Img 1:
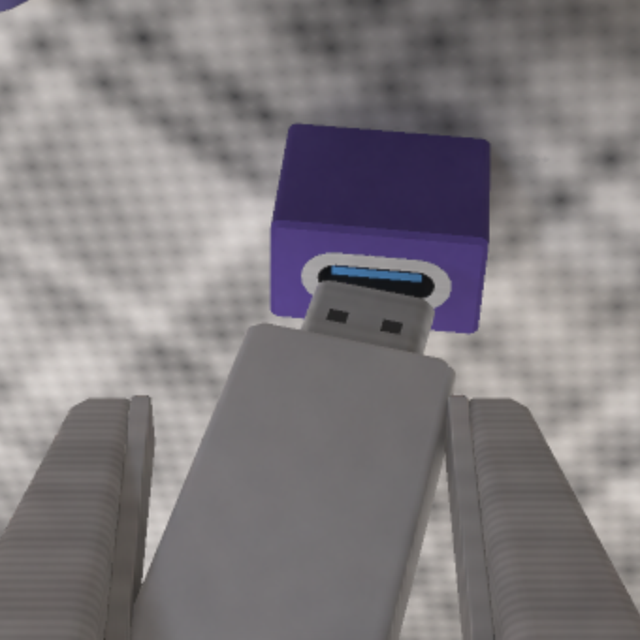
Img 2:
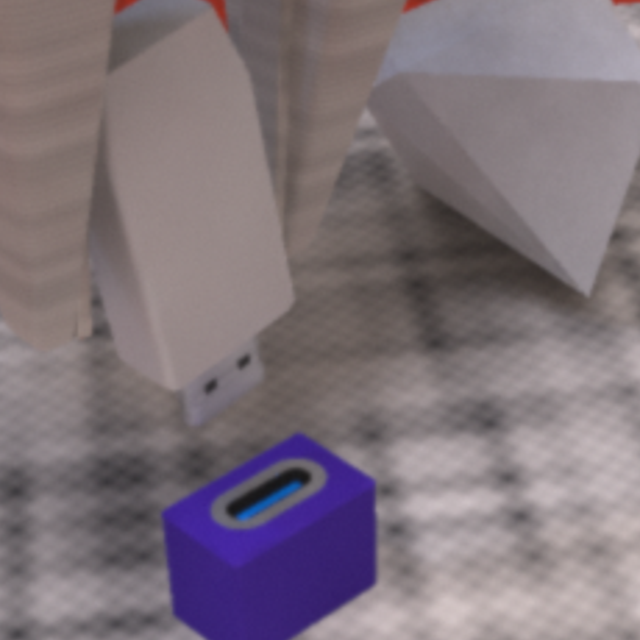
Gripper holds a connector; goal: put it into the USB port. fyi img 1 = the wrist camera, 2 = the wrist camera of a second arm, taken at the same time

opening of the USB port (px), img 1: (375, 281)
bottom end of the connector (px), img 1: (375, 299)
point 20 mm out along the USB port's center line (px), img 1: (353, 505)
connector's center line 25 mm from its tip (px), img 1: (273, 613)
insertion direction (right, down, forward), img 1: [0.11, -0.61, 0.79]
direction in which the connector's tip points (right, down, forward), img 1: [0.26, -0.59, 0.76]
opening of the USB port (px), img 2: (269, 493)
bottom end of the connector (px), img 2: (224, 398)
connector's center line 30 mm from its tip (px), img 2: (146, 84)
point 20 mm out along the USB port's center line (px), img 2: (256, 287)
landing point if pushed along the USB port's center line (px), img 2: (230, 465)
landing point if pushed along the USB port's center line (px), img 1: (382, 230)
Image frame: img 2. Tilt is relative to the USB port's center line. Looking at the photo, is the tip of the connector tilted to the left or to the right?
To the right.
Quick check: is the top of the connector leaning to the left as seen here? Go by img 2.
Yes.
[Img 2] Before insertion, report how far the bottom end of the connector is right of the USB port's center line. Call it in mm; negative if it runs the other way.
-3.1
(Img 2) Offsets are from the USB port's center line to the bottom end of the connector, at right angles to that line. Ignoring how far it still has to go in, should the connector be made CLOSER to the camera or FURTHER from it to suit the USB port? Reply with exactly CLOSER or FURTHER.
CLOSER
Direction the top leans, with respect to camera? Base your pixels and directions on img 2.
Toward the camera.
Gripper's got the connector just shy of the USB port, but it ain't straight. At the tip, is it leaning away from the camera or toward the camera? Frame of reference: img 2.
Away
